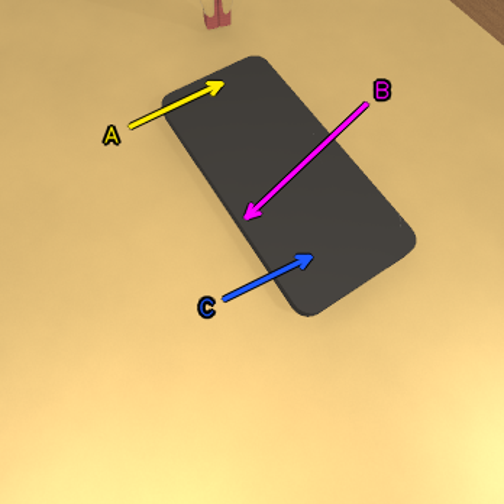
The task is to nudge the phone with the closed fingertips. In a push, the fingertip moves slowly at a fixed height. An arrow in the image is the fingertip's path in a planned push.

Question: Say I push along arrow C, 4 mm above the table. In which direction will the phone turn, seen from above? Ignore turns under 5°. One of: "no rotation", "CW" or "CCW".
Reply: CCW
